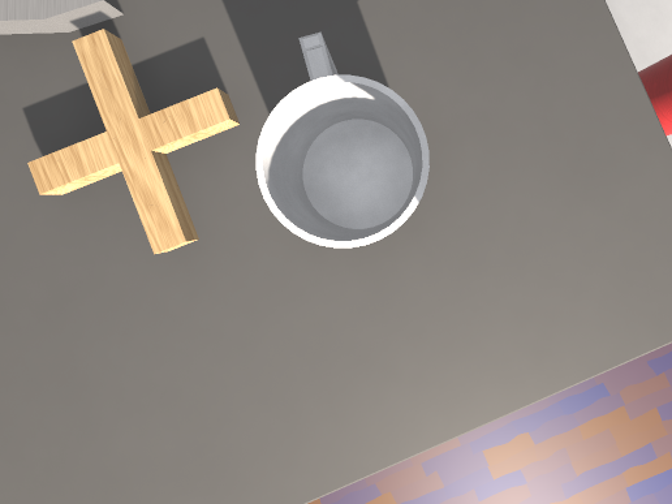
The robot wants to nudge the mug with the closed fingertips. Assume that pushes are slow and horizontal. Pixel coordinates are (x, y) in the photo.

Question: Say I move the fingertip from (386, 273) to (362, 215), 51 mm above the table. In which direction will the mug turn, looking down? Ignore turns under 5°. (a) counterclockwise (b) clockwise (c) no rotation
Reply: c
